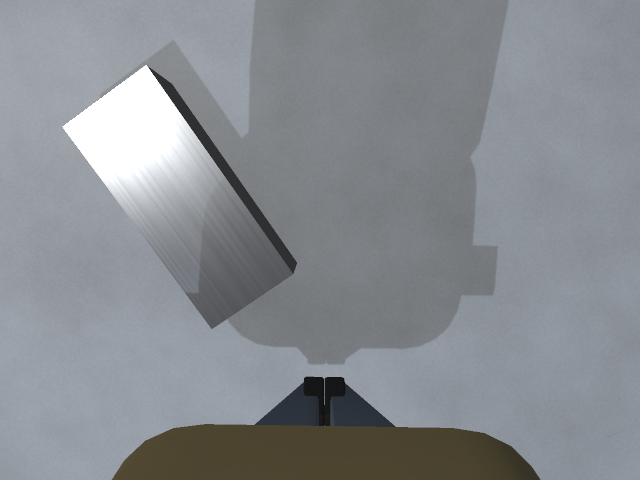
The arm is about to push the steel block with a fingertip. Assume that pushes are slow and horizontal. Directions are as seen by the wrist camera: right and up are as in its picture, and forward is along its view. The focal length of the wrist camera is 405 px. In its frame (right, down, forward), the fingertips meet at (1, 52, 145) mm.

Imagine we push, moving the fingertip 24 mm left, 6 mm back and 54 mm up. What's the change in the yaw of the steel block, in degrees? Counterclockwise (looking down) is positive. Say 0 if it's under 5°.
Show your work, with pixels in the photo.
The push goes from (324, 386) to (255, 235).
In the photo, it goes mostly up.
The center of mass is at (191, 201).
The push's line passes right of the center of mass.
Pushing up, right of the center of mass, turns it counterclockwise.
Answer: 7

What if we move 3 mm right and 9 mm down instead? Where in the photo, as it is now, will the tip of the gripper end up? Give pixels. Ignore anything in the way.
(331, 412)

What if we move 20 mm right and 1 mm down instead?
(381, 389)
